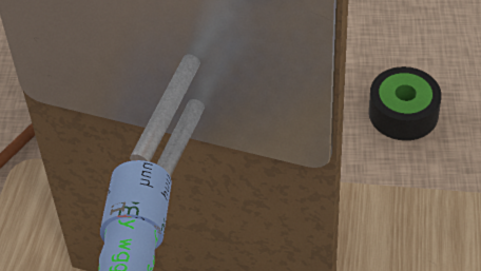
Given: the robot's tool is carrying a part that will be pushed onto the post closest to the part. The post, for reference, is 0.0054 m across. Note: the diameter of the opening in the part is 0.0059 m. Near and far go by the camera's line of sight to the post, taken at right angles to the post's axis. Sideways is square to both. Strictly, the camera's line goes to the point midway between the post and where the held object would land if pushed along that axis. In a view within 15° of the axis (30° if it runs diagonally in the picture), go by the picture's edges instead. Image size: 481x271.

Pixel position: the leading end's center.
(141, 179)
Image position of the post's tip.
(139, 160)
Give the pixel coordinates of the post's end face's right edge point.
(148, 165)
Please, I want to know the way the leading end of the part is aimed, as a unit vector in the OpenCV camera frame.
[-0.01, -0.64, 0.77]
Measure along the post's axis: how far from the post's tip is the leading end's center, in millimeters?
5.3 mm
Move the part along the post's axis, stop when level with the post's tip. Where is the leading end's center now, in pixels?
(149, 164)
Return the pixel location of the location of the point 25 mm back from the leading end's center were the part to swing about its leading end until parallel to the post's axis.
(101, 256)
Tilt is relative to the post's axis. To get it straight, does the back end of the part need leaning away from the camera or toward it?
Away from the camera
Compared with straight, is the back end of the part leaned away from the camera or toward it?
Toward the camera
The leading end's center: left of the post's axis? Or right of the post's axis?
right
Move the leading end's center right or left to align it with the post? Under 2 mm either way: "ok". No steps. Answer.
left
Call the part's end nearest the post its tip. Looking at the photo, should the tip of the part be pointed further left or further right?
It should be pointed further right.
